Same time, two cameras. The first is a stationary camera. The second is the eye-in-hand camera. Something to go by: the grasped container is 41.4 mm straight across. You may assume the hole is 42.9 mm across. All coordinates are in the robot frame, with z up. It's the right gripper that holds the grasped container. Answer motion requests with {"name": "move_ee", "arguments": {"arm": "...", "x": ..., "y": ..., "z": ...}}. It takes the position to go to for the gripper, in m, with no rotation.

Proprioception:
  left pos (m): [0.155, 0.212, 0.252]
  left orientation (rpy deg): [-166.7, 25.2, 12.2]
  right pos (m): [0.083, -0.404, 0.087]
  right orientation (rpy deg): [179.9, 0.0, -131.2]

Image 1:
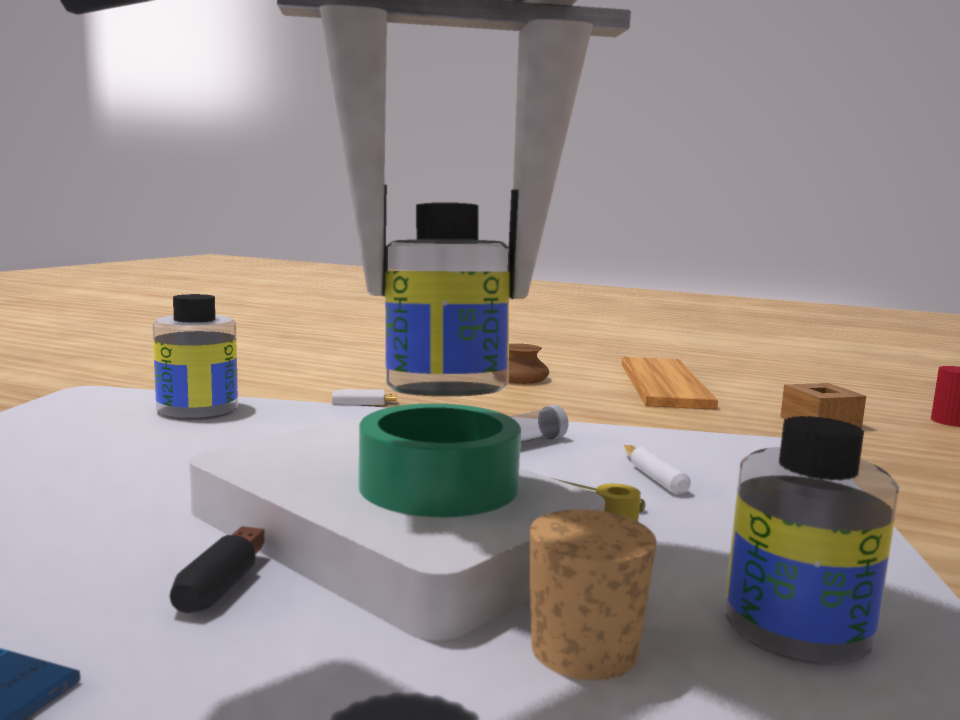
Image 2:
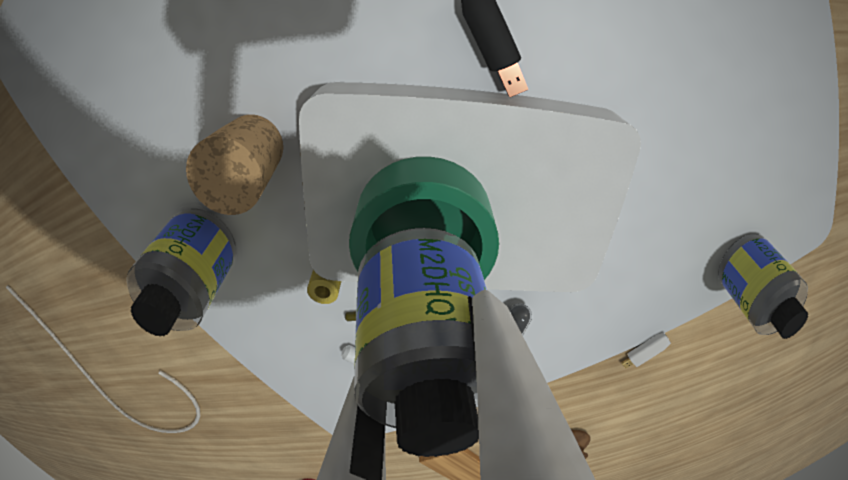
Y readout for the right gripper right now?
-0.404
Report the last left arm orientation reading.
[-166.7, 25.2, 12.2]
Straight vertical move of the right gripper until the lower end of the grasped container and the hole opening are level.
{"name": "move_ee", "arguments": {"arm": "right", "x": 0.083, "y": -0.404, "z": 0.074}}
